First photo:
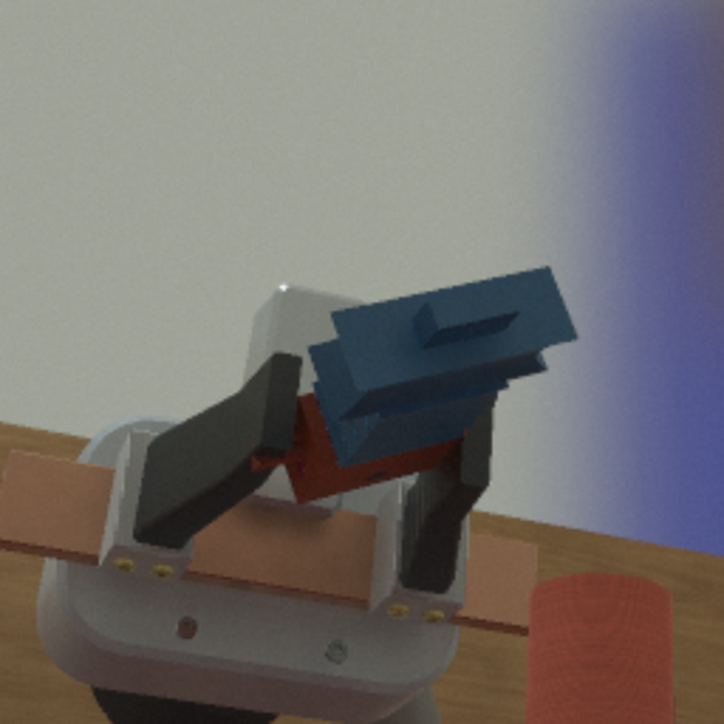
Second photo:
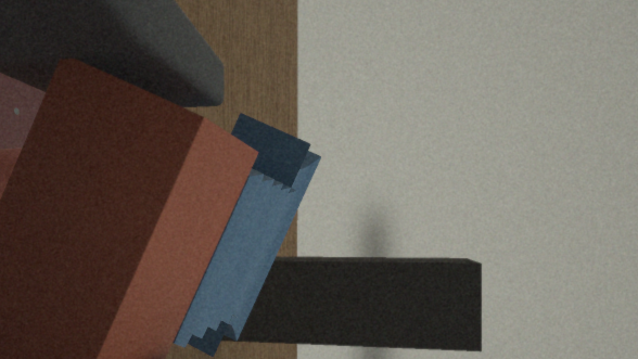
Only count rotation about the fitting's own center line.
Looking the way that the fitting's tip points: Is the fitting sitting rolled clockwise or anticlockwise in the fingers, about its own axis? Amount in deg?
25° clockwise
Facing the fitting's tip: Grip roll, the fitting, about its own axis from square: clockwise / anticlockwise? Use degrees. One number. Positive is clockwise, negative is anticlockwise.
-25
